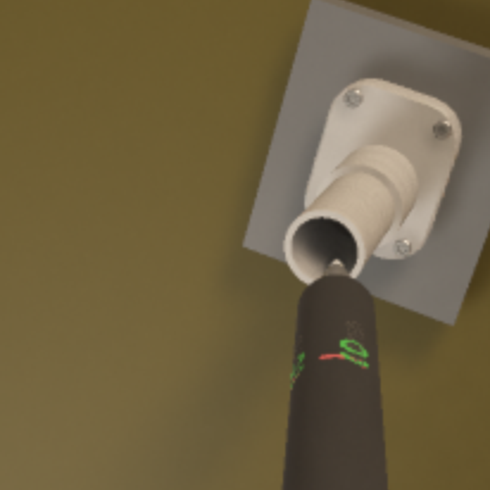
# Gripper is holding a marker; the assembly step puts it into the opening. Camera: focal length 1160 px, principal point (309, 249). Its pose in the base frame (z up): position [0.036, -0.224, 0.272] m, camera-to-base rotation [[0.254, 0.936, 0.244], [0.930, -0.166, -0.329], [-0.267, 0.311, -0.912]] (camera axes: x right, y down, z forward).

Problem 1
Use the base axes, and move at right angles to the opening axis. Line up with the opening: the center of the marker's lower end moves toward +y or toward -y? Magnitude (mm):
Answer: 6 mm -y
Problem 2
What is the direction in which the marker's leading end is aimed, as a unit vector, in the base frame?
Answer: [-0.09, -0.23, -0.97]
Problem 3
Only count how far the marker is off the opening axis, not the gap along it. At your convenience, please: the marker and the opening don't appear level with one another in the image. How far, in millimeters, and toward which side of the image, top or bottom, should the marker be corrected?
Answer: Toward the bottom, 1 mm
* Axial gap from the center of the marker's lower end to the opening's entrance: 10 mm
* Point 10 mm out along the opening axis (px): (312, 264)
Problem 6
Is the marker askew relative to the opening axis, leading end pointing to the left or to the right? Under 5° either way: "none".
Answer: Left
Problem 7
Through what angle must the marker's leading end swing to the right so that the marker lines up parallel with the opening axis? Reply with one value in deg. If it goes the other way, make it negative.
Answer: 14
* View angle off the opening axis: 24°
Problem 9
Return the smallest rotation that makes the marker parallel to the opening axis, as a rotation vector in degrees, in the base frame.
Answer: [13, -5, 0]
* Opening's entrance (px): (324, 250)
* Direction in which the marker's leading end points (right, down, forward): [0.02, -0.34, 0.94]
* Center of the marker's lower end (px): (336, 263)
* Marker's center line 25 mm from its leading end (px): (336, 307)
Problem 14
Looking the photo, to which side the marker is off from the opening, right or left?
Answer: Right
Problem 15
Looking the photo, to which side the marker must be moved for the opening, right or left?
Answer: Left
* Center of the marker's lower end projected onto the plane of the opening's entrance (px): (347, 248)
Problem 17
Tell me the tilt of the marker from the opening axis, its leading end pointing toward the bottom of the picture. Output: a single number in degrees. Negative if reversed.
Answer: -1
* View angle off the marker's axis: 21°
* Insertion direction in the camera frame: [0.27, -0.31, 0.91]
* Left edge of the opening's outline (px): (290, 247)
